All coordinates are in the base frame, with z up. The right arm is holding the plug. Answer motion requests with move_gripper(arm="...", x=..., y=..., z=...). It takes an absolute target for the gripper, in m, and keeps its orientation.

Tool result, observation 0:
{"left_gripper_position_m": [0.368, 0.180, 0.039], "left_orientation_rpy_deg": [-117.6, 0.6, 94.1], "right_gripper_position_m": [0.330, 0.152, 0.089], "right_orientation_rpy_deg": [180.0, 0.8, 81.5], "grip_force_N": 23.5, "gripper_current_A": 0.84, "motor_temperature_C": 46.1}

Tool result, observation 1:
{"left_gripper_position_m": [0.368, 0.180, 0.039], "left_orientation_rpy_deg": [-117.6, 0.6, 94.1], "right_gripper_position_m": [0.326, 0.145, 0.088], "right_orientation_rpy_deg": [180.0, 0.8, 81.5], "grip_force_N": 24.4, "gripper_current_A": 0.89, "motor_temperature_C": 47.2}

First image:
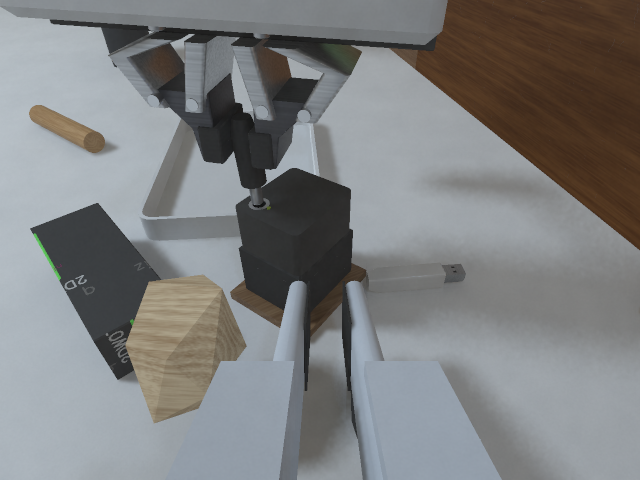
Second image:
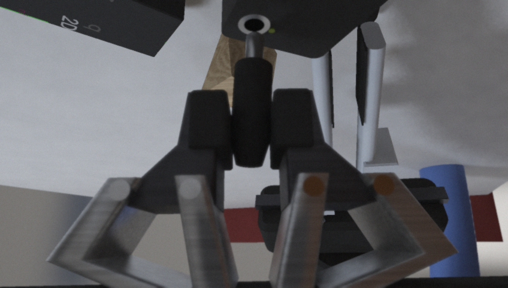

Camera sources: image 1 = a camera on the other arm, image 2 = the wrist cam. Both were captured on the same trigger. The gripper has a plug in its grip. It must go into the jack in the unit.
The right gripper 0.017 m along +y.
move_gripper(arm="right", x=0.326, y=0.162, z=0.088)
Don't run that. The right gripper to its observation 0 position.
move_gripper(arm="right", x=0.330, y=0.152, z=0.089)
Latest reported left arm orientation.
[-117.6, 0.6, 94.1]
